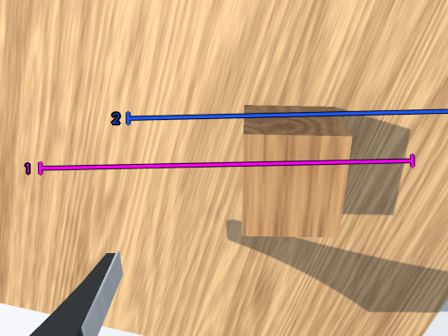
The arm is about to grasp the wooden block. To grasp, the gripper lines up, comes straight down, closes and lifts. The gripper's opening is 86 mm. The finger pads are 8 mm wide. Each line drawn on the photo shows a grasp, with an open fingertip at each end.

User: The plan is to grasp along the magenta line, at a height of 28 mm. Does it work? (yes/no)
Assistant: no
